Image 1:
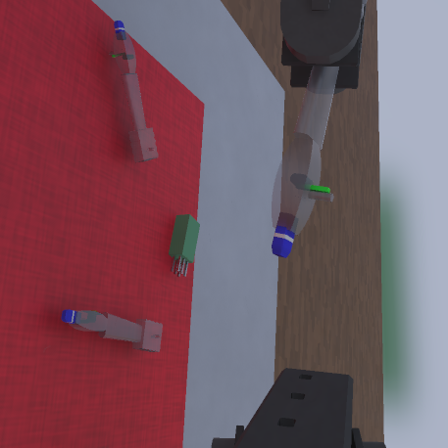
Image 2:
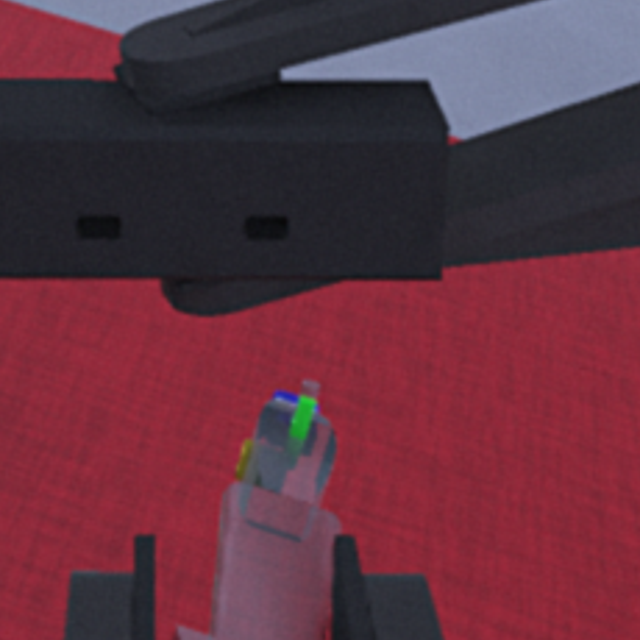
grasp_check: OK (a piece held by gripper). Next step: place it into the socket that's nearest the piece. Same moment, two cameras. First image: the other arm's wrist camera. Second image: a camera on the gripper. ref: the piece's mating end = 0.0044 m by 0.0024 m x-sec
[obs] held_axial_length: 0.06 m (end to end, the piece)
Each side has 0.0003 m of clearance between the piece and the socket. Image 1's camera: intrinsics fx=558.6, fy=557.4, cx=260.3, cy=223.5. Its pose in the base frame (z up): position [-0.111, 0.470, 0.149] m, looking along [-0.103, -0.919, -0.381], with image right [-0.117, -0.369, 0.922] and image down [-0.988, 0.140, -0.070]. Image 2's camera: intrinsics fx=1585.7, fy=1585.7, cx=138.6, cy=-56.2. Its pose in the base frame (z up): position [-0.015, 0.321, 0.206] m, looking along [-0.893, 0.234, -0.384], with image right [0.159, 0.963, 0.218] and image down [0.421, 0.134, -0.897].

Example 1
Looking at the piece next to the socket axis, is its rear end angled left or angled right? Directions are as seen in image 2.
Left
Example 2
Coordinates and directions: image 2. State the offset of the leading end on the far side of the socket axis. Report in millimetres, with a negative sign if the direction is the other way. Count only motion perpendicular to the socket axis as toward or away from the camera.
3.4
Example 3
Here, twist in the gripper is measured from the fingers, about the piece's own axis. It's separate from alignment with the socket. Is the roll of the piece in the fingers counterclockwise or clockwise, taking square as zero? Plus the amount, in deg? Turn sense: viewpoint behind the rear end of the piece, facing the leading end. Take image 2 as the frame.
Clockwise, 16°
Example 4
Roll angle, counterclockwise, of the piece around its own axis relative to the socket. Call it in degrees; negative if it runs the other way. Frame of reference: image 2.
-15
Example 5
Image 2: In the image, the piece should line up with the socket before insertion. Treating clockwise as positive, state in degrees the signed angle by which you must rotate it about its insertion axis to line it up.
-15°
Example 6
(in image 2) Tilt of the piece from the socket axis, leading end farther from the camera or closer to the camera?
Farther
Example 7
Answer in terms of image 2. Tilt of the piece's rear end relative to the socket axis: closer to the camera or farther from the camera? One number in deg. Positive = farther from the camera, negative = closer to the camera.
-10
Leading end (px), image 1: [279, 255]
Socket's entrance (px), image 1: [286, 422]
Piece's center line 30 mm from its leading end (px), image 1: [317, 104]
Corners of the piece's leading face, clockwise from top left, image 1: [272, 253], [280, 255], [286, 258], [278, 256]
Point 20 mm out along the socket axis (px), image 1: [294, 312]
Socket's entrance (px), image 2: [266, 228]
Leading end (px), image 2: [294, 403]
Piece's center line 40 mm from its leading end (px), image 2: [266, 635]
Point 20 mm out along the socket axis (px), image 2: [279, 317]
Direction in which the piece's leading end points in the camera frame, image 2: [0.15, -0.12, 0.98]
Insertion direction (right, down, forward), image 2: [0.01, -0.27, 0.96]
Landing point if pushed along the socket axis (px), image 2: [272, 255]
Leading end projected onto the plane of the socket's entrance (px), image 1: [267, 421]
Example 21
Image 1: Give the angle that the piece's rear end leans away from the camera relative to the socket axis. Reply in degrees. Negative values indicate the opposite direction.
7
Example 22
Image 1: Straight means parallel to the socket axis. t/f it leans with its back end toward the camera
false
